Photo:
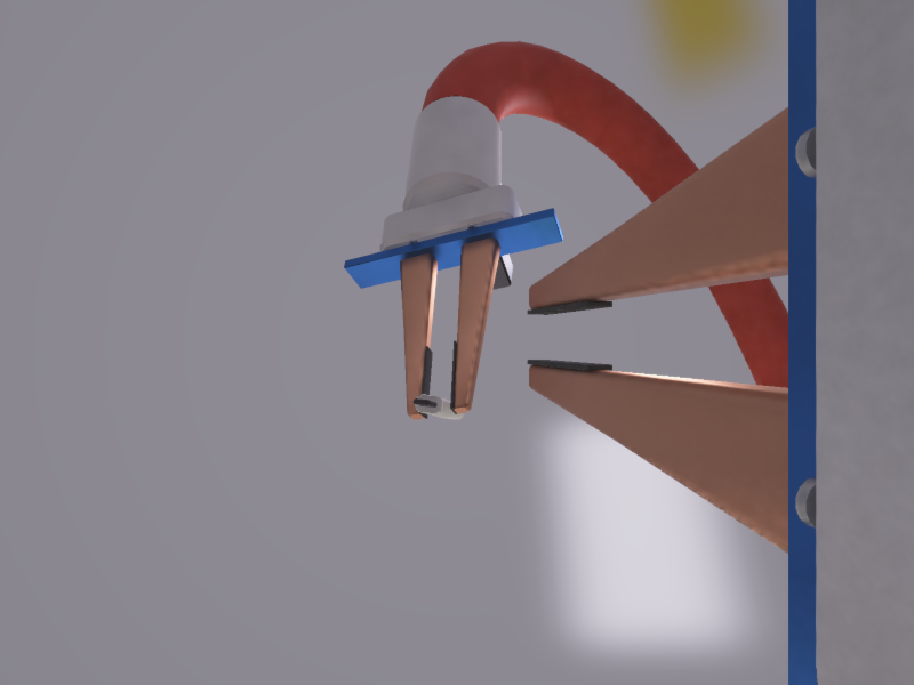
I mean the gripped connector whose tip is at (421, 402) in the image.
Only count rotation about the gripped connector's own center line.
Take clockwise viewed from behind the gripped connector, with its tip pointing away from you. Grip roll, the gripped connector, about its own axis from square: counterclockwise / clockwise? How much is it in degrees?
14.1° counterclockwise
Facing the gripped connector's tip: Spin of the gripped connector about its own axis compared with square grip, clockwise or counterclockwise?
Clockwise
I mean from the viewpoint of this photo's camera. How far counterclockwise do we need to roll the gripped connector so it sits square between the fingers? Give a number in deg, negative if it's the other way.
14.1
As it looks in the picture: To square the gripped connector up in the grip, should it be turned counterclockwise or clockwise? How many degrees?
14.1° counterclockwise
